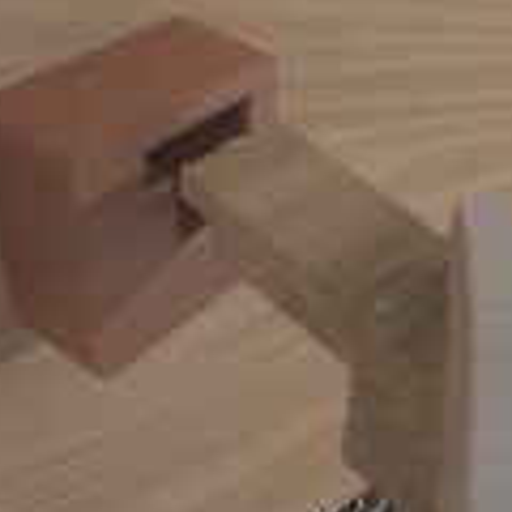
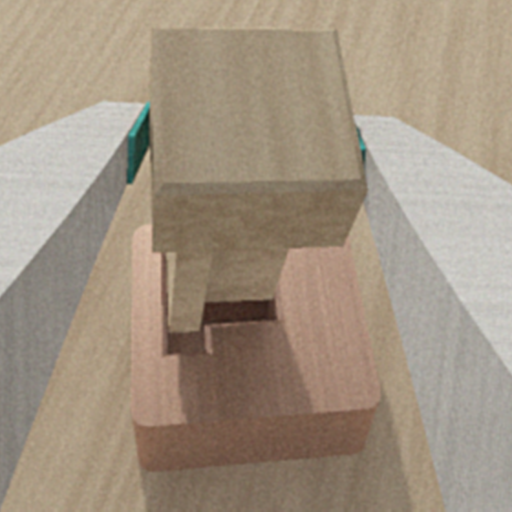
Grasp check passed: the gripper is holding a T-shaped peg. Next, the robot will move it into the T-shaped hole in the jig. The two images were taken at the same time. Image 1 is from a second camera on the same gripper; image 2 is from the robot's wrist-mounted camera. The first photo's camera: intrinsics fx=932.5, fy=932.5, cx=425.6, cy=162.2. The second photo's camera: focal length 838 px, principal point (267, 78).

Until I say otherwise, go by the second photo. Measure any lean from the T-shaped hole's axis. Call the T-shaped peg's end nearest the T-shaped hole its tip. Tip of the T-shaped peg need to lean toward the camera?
Yes
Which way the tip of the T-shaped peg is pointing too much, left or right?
It points too much to the left.
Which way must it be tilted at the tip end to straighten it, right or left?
right
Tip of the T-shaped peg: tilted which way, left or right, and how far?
4° to the left
